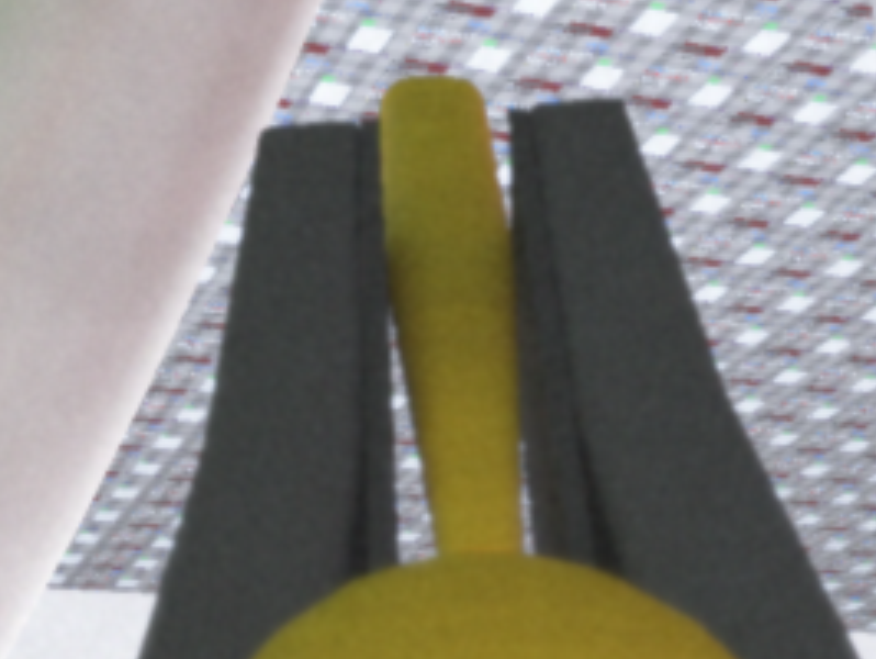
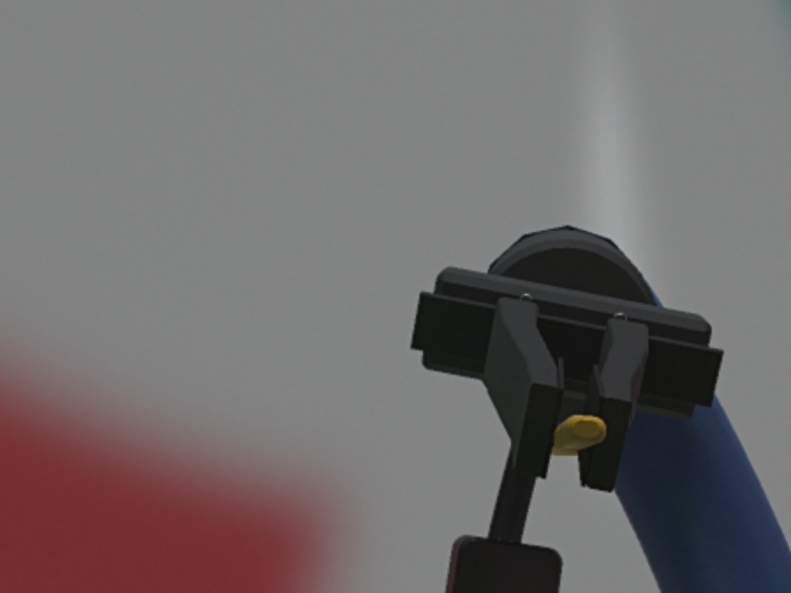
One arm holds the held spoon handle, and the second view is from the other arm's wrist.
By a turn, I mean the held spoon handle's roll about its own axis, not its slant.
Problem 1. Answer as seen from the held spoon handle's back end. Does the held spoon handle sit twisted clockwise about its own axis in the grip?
yes
